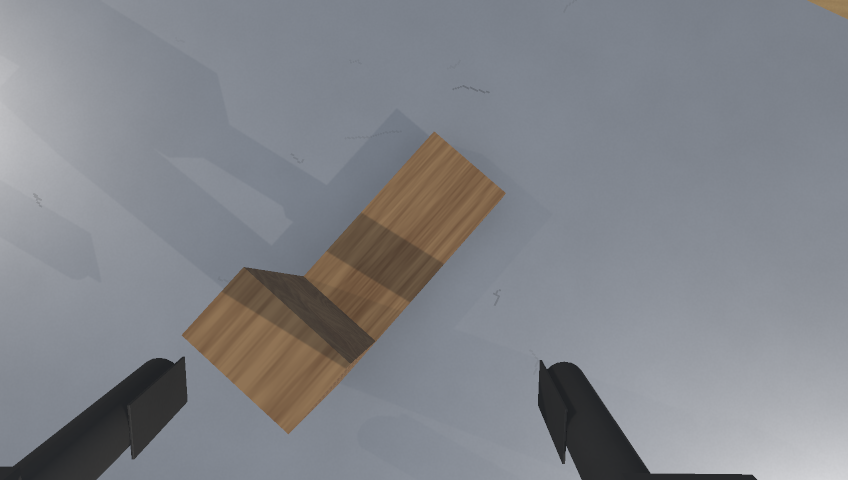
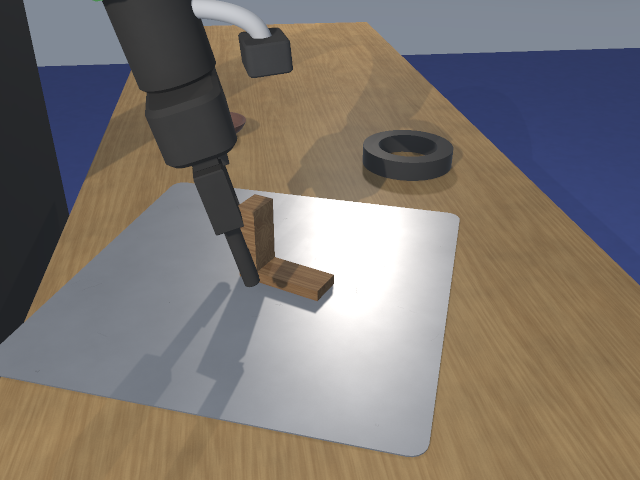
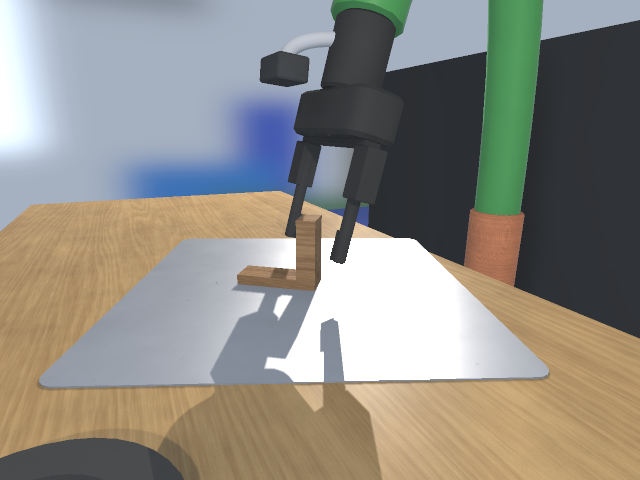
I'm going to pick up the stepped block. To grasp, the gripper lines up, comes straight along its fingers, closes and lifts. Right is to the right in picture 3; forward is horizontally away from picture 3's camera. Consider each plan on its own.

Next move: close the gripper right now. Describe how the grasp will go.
It slips out as the fingers close.

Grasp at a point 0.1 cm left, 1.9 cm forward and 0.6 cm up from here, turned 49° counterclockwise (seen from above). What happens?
The fingers miss it, and close on air.

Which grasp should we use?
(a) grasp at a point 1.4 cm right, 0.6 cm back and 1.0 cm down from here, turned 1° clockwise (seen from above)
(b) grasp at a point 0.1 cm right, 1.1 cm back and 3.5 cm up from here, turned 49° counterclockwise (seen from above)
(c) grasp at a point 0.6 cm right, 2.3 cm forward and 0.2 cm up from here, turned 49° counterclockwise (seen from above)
(b)

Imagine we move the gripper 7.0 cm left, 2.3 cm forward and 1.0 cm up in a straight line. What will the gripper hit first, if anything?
The stepped block

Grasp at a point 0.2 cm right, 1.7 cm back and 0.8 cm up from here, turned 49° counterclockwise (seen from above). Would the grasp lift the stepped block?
Yes.

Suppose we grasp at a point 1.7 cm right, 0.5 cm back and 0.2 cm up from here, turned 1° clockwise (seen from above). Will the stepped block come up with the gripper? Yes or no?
No
